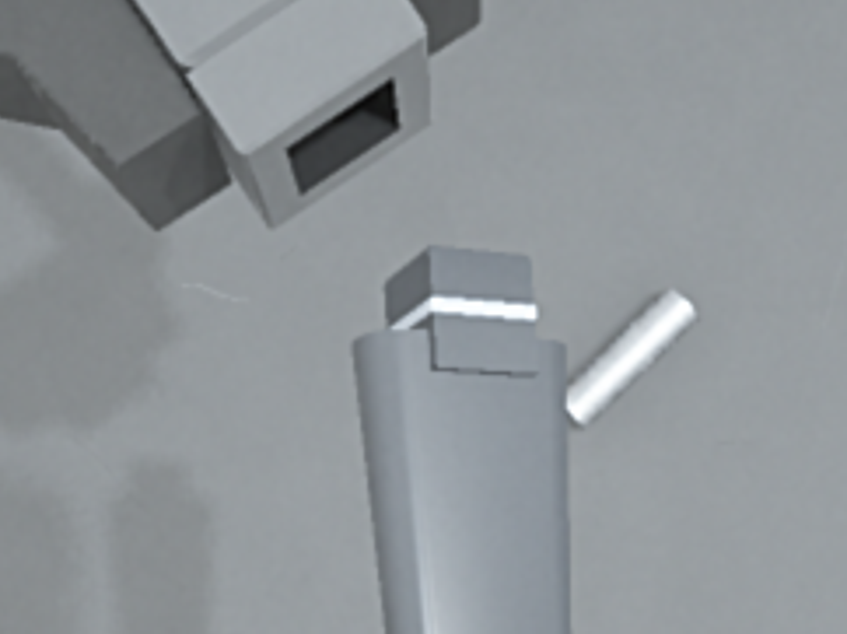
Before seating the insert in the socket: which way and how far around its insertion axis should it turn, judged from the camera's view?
counterclockwise 27°
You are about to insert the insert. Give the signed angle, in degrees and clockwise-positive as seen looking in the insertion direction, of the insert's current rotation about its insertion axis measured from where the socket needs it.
+27°
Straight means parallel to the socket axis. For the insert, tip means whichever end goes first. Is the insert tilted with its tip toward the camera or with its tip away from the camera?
It's tilted 6° with its tip away from the camera.
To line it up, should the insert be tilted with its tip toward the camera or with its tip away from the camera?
Tilt it 6° with its tip toward the camera.
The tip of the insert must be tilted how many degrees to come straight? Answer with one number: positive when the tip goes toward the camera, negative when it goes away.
+6°
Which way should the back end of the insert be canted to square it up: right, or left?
It should be canted right.
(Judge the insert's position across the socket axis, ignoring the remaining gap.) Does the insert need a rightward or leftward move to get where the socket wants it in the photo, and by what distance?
Leftward, 1.5 mm
